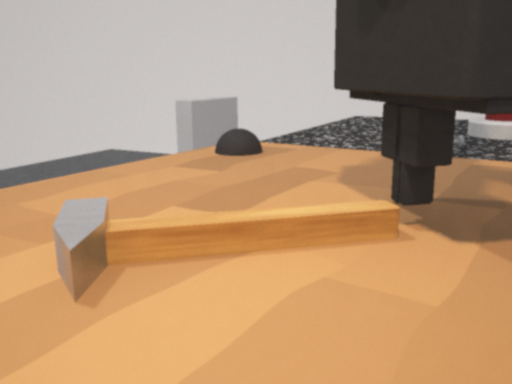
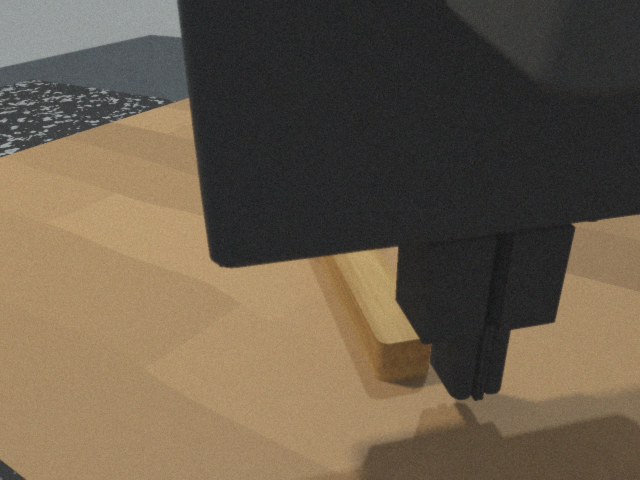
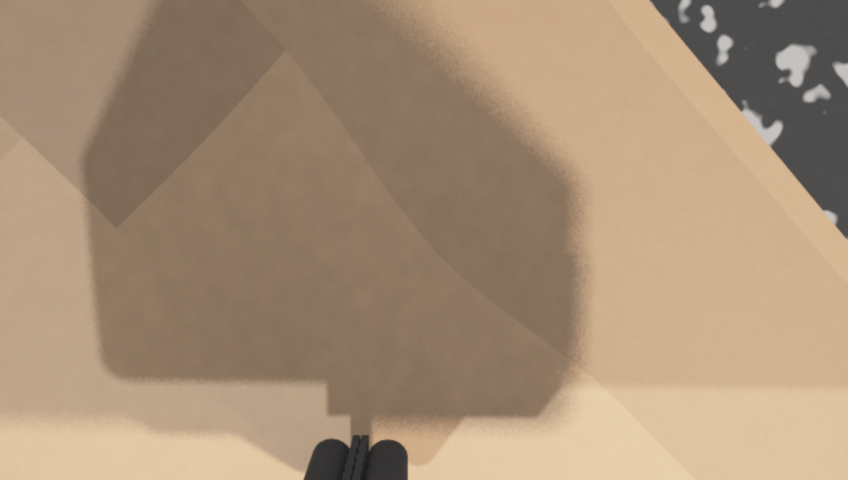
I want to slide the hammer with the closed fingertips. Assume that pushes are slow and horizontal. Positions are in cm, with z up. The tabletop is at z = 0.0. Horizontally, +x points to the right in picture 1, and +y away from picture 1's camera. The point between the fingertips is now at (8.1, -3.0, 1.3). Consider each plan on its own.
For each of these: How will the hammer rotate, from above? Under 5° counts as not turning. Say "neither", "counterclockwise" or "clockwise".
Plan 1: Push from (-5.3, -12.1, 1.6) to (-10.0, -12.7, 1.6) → clockwise
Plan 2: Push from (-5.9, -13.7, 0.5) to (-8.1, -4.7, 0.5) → counterclockwise
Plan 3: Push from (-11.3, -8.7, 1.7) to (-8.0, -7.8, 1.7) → neither
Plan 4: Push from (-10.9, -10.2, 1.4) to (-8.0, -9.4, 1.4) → counterclockwise
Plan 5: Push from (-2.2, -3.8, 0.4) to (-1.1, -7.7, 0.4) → clockwise
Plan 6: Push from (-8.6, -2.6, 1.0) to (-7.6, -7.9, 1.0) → neither
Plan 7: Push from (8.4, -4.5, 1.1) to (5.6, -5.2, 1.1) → neither
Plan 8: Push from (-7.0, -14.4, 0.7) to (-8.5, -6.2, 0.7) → clockwise
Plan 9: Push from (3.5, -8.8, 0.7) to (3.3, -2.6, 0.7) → counterclockwise
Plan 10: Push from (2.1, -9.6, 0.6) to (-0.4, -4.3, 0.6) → counterclockwise
